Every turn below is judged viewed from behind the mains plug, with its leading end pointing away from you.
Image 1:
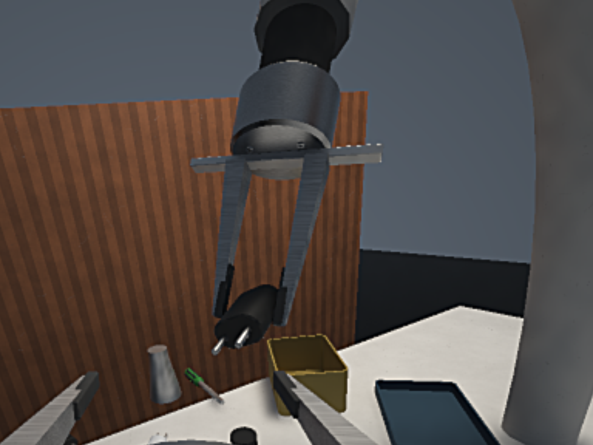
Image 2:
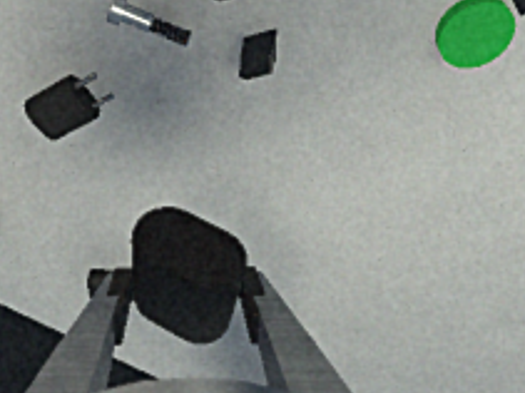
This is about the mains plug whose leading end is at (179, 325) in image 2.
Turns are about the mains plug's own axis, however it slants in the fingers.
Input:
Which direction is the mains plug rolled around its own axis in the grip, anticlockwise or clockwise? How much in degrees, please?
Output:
30° clockwise
